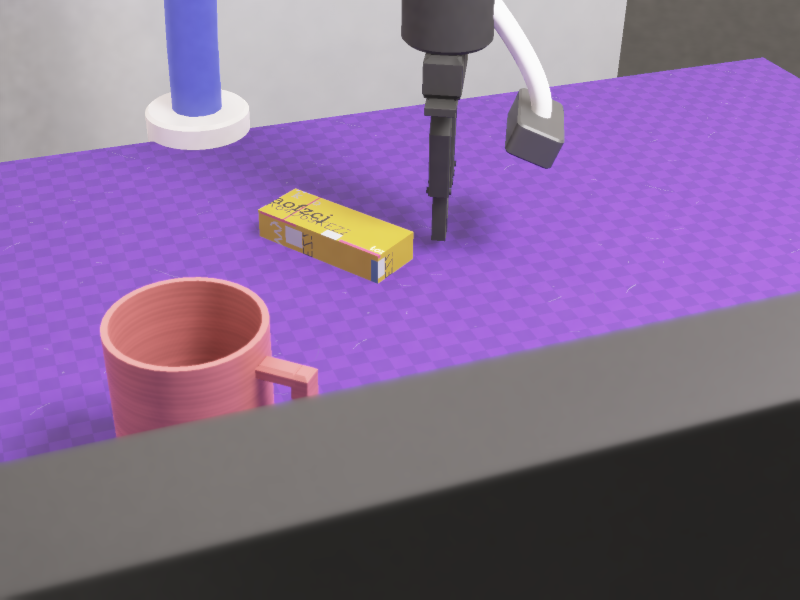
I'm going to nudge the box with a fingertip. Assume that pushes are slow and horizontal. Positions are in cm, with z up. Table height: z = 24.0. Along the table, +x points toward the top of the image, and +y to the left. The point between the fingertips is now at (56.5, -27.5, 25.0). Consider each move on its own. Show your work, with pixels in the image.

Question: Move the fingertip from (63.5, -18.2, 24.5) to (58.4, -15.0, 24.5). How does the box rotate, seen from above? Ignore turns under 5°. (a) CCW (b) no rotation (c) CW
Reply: Center of mass: (334, 234)
Path: (318, 193) to (272, 224)
Looking along the push, its line passes 5.3 cm right of the center of mass.
Pushing on the right turns it counterclockwise.
Answer: a

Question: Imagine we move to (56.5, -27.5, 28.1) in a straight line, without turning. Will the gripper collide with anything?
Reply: Path of the gripper's tip: (439, 234) to (440, 197)
Height above the table: 1.0 cm to 4.1 cm
Nothing is in the way.
Answer: No

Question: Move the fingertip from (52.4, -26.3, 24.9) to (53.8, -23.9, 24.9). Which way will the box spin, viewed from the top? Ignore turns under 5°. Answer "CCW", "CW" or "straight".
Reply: Center of mass: (334, 234)
Path: (423, 264) to (390, 254)
The line of the push goes through the center of mass.
That leaves almost no lever to turn it.
Answer: straight

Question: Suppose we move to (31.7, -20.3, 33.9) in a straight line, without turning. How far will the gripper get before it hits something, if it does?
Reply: Path of the gripper's tip: (439, 234) to (317, 325)
Height above the table: 1.0 cm to 9.9 cm
Nothing is in the way.
Answer: All the way

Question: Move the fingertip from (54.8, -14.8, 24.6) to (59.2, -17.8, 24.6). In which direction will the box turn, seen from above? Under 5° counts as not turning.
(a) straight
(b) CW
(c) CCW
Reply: Center of mass: (334, 234)
Path: (264, 249) to (309, 220)
Looking along the push, its line passes 3.4 cm left of the center of mass.
Pushing on the left turns it clockwise.
Answer: b
